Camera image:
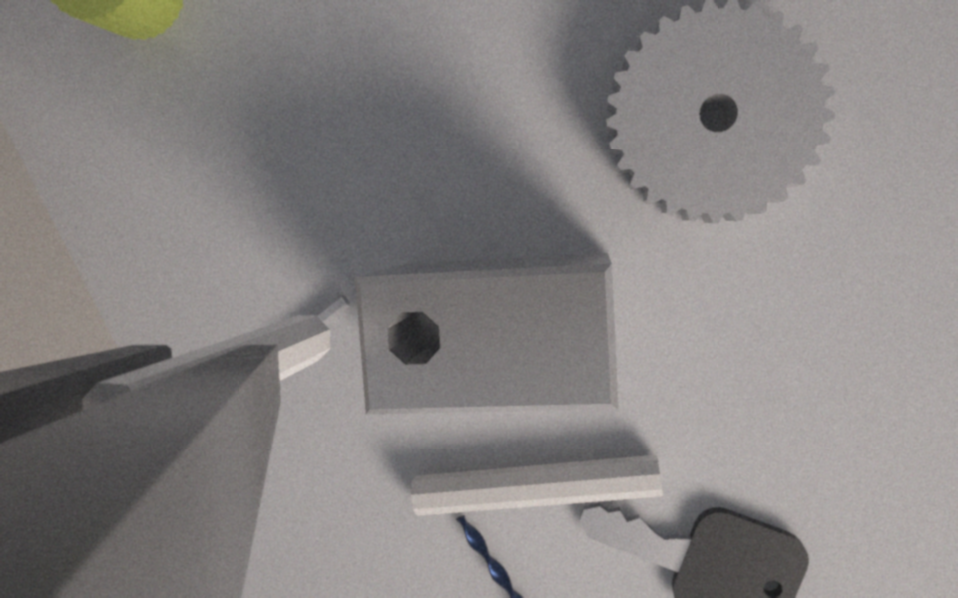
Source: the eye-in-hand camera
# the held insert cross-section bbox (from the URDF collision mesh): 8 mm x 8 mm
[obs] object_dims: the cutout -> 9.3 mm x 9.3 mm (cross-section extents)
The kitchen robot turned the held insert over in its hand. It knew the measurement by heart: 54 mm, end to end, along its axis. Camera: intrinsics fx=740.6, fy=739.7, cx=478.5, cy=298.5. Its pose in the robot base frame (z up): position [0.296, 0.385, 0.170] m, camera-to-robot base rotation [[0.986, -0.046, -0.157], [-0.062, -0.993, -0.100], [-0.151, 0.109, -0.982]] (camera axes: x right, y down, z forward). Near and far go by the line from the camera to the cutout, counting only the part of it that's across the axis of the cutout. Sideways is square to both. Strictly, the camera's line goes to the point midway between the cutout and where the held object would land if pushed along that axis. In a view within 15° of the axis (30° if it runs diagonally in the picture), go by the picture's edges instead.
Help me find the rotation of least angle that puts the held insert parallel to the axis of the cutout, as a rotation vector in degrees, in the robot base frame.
[0, 0, 0]
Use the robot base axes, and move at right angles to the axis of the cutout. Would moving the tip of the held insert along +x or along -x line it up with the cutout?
+x
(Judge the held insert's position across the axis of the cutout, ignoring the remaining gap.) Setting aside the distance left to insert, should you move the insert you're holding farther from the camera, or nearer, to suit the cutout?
Nearer
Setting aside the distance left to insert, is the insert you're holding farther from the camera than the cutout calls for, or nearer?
Farther
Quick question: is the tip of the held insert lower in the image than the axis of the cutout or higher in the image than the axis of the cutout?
Higher
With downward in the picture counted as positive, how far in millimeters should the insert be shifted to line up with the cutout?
+8.6 mm
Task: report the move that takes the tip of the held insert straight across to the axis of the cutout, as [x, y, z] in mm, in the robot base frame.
[18.7, -0.9, 0.0]
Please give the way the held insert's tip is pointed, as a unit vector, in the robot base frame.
[0.00, 0.00, -1.00]
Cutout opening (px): (413, 338)
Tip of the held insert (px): (308, 337)
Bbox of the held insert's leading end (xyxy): [286, 315, 330, 360]
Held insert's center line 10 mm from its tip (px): (285, 347)
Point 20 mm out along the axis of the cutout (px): (381, 359)
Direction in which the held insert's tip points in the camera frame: [0.15, -0.11, 0.98]
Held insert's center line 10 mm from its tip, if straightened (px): (285, 347)
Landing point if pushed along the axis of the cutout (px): (311, 336)
